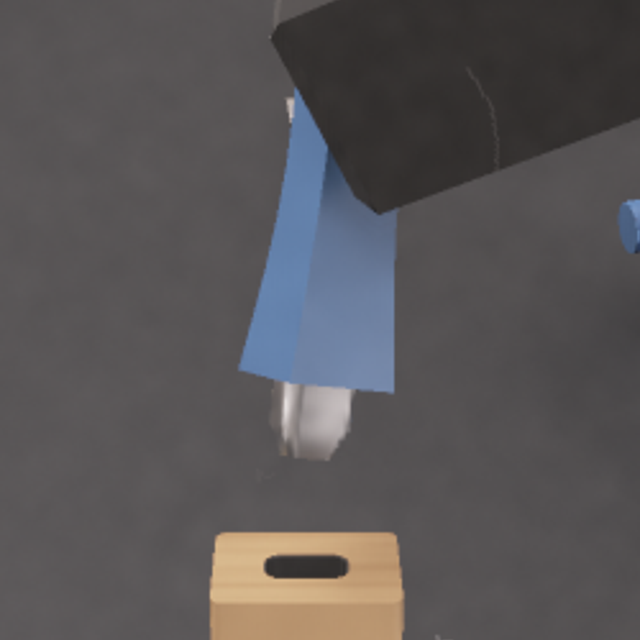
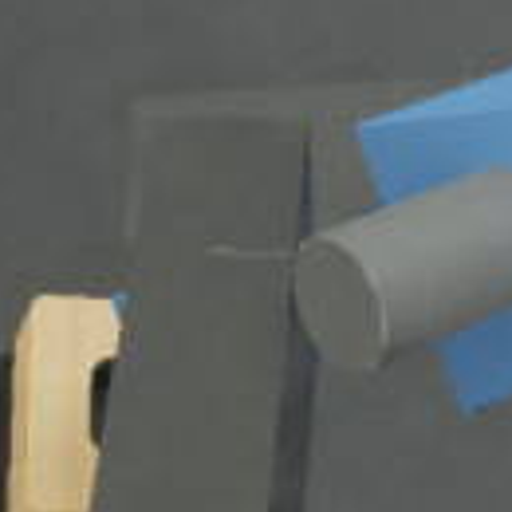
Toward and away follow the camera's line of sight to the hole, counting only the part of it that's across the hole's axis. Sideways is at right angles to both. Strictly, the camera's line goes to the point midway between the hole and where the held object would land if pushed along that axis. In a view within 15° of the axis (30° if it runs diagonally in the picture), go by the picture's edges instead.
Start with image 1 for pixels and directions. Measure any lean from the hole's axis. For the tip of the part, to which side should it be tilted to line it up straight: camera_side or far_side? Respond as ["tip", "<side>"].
["tip", "far_side"]
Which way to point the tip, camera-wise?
Away from the camera.
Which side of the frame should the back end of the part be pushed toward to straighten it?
Left
